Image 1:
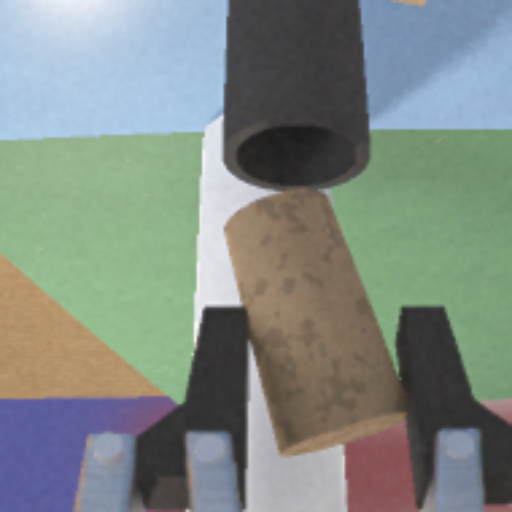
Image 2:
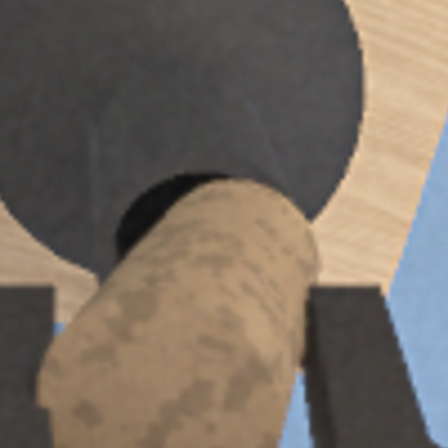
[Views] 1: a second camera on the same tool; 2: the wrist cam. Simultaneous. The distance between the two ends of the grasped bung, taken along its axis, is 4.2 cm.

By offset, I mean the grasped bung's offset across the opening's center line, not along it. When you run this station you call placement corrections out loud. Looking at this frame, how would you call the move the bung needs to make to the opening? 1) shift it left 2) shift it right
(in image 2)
1
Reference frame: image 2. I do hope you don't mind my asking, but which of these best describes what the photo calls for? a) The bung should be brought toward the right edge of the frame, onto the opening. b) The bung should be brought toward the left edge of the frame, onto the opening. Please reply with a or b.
b
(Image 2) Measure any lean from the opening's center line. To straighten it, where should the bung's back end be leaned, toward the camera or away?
It should be leaned away from the camera.
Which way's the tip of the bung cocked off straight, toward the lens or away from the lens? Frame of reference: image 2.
Away
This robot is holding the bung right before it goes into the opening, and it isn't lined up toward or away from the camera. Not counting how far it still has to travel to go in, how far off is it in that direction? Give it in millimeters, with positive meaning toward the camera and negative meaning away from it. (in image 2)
+2.6 mm
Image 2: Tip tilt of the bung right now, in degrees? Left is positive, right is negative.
-15°
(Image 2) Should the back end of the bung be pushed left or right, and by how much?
Right, 15°
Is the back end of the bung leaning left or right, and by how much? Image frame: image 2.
Left, 15°
